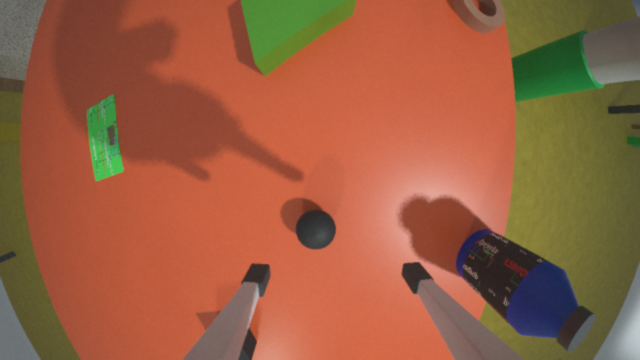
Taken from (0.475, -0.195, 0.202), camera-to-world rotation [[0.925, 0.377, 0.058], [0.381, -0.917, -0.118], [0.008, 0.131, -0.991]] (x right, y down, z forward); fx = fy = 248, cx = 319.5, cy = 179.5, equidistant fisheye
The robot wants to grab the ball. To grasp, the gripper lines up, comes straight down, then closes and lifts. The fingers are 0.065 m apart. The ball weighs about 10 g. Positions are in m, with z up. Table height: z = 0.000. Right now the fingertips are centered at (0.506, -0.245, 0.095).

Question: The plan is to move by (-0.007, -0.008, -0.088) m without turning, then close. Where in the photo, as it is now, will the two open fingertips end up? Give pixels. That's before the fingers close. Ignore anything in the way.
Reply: (278, 224) and (356, 225)

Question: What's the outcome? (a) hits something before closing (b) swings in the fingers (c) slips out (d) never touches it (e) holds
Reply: e

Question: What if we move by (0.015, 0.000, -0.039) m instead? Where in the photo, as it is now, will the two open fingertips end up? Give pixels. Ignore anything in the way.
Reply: (303, 250) and (402, 248)

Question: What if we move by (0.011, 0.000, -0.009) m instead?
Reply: (292, 270) and (412, 266)

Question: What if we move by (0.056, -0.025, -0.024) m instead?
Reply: (348, 312) and (439, 303)

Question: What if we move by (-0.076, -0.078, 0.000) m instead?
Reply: (135, 309) and (219, 329)

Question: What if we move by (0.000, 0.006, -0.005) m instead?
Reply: (275, 257) and (403, 256)

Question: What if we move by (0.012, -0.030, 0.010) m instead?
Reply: (272, 332) and (398, 329)

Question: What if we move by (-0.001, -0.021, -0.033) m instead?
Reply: (267, 271) and (369, 272)
